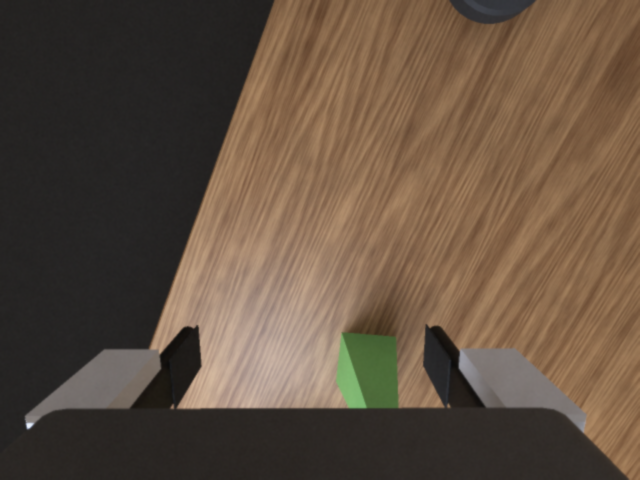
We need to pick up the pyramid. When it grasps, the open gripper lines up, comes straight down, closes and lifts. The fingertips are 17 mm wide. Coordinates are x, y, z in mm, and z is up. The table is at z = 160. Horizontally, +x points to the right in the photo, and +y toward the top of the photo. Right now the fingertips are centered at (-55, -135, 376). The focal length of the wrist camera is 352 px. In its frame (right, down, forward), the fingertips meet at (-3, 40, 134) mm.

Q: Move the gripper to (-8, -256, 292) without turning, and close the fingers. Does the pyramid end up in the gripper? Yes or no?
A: Yes
